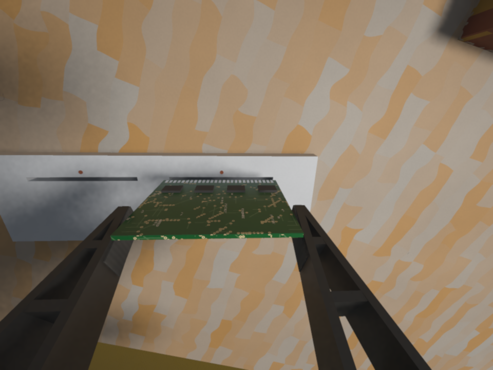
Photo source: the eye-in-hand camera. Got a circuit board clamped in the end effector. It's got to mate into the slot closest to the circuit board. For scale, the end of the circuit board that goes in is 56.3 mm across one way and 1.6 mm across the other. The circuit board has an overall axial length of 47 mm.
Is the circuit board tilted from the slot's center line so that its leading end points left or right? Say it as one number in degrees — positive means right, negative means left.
0

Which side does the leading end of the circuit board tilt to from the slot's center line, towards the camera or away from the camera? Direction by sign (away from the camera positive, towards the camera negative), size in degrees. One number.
0

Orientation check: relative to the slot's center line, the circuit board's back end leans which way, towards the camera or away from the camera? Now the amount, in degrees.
0°

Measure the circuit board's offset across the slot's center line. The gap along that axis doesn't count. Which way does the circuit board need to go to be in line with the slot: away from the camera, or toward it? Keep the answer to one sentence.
It needs to go away from the camera.

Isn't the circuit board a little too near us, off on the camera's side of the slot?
Yes

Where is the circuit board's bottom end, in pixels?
[220, 181]

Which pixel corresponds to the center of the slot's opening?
[221, 178]

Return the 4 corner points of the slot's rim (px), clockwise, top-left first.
[169, 177], [272, 177], [272, 180], [170, 180]

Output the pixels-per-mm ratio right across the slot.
1.8

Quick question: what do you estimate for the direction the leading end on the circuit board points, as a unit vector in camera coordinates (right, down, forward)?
[-0.05, -0.36, 0.93]

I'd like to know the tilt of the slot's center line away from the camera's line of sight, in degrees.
20°

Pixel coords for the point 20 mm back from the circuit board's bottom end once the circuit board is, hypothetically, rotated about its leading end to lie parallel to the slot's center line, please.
[217, 197]

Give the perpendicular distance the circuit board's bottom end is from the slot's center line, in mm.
1.8 mm
